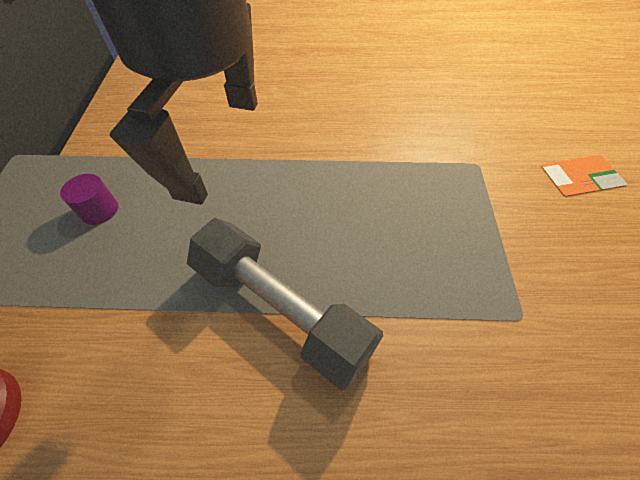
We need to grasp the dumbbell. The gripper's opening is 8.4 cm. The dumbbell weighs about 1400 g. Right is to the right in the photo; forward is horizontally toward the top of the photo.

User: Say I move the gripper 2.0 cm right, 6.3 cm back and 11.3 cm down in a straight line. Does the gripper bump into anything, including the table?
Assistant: No
